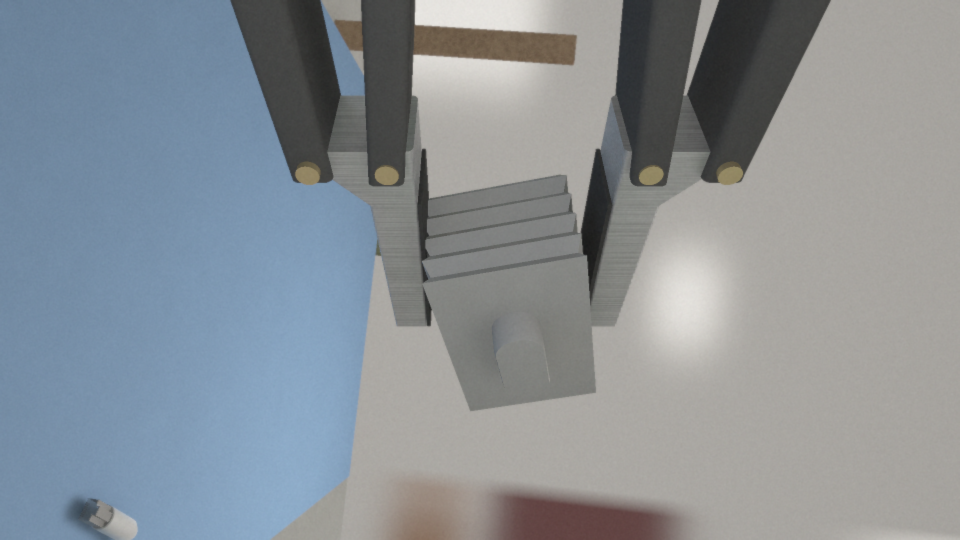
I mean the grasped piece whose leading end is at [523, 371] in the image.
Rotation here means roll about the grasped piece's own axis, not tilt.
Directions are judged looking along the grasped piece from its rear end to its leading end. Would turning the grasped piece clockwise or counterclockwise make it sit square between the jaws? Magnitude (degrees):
Counterclockwise, 11 degrees

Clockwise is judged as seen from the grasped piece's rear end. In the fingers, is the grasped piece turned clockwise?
Yes

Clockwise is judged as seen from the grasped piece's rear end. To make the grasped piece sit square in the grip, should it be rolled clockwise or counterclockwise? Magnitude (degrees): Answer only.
Counterclockwise, 11 degrees
